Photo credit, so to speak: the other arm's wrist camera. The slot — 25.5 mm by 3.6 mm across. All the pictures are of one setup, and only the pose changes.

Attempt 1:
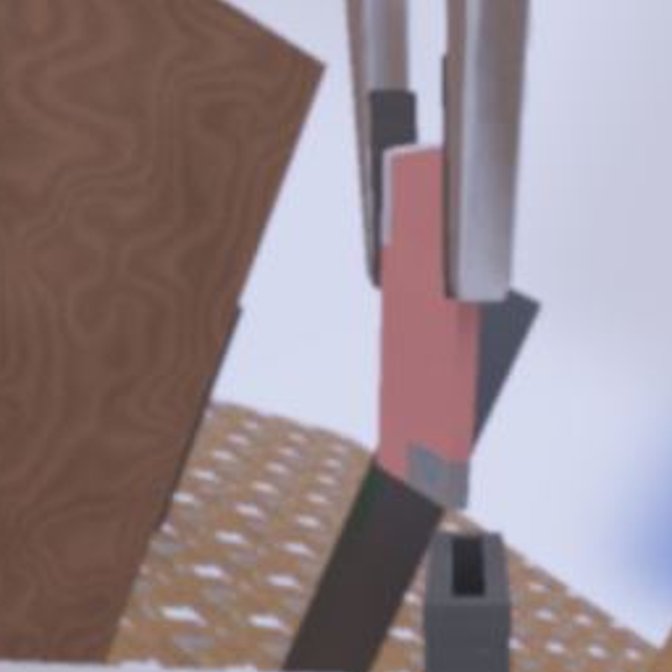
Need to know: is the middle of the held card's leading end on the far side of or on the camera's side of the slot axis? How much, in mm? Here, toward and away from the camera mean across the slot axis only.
Far side, 2.5 mm
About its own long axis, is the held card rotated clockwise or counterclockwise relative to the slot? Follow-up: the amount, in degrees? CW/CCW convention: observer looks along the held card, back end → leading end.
Counterclockwise, 21°

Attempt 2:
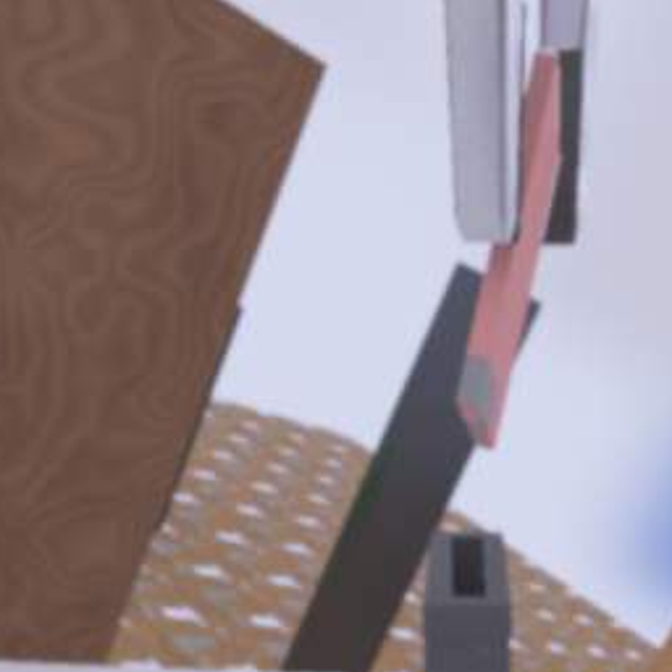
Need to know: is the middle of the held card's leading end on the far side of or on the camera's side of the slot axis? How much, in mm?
Far side, 1.7 mm
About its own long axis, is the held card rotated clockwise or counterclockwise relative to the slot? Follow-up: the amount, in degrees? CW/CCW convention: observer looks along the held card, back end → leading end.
Clockwise, 7°

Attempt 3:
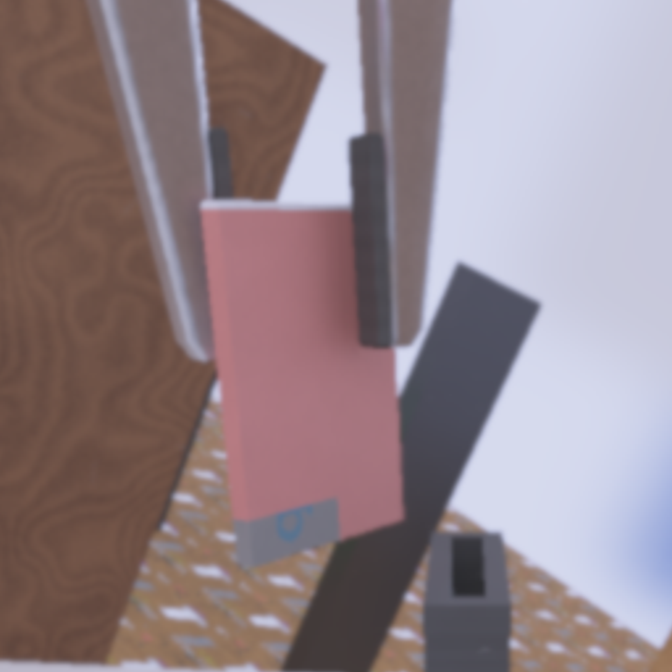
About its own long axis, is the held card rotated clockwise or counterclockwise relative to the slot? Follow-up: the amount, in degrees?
Clockwise, 34°

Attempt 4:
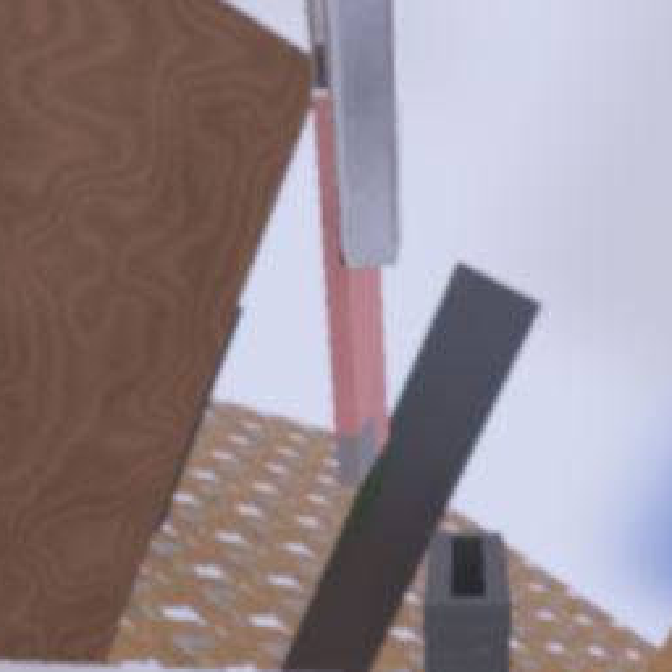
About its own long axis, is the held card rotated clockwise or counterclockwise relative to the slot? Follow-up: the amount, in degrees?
Clockwise, 3°

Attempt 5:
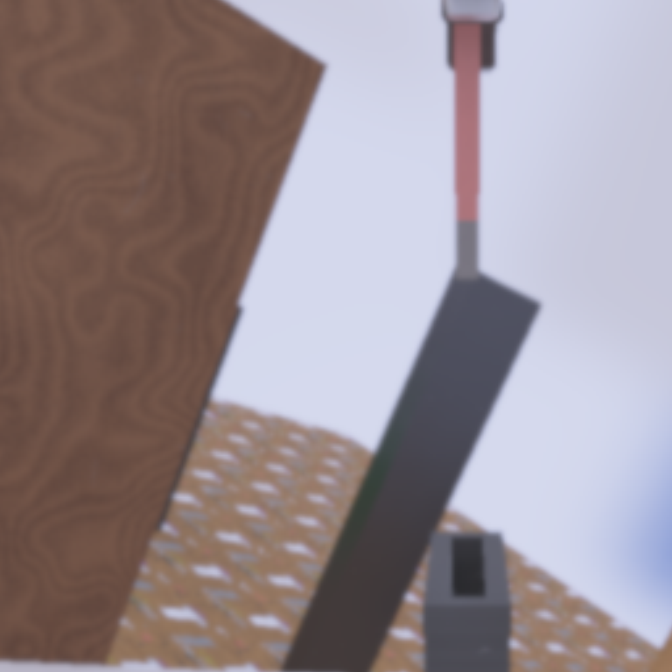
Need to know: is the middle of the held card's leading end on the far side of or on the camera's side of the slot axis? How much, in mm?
0.0 mm
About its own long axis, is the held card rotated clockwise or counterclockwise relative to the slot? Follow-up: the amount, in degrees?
0°
